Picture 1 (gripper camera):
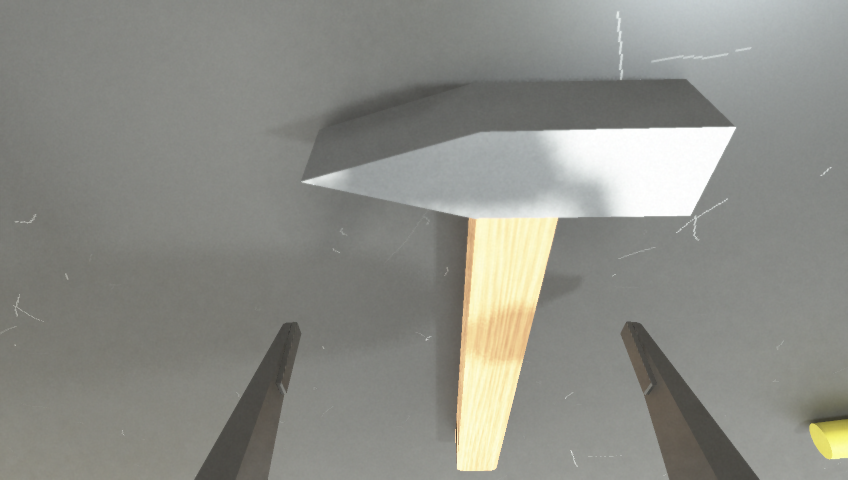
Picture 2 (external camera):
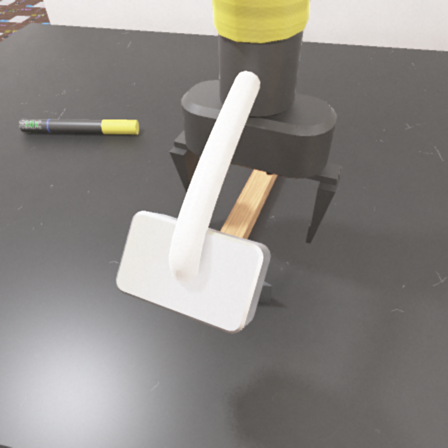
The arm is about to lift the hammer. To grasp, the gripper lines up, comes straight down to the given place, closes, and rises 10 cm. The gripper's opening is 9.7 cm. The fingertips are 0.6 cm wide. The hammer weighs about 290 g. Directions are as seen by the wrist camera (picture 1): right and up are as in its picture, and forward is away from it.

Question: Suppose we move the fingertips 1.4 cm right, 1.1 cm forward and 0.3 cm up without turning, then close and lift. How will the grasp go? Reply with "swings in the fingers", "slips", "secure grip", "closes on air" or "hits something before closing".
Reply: secure grip

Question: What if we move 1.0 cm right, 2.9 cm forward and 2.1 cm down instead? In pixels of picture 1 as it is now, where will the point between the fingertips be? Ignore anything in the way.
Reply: (480, 368)
